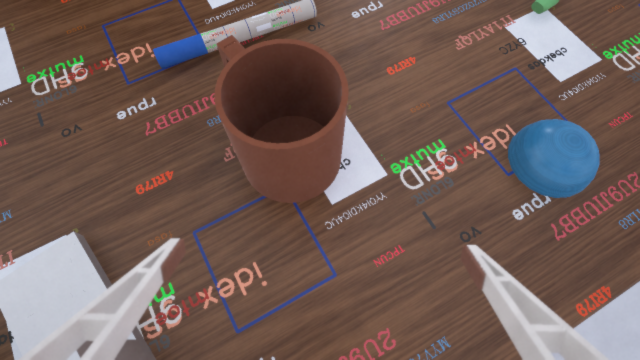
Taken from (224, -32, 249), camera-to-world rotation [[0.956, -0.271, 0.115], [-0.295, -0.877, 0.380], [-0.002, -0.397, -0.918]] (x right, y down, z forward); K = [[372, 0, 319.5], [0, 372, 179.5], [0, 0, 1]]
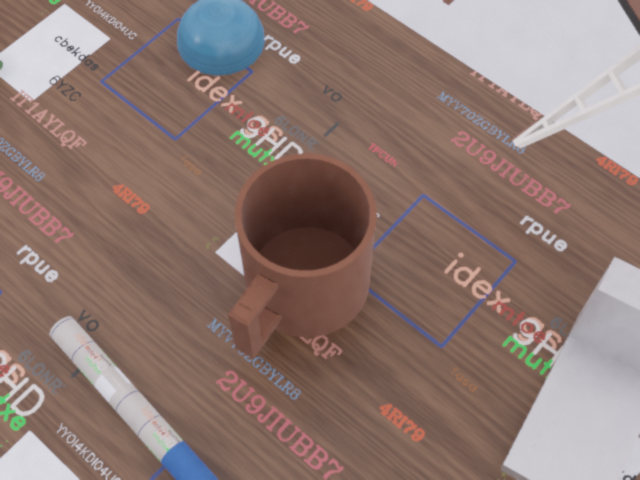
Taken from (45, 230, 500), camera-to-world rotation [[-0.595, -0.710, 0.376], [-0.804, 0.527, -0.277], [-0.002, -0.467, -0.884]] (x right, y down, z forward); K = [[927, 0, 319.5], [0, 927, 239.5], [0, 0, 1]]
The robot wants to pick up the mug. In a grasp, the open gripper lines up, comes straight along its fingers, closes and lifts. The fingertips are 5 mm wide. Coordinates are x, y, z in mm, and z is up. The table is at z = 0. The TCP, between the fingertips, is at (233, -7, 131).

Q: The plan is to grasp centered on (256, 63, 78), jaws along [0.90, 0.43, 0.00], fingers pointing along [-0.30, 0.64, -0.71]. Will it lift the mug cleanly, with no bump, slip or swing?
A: No.
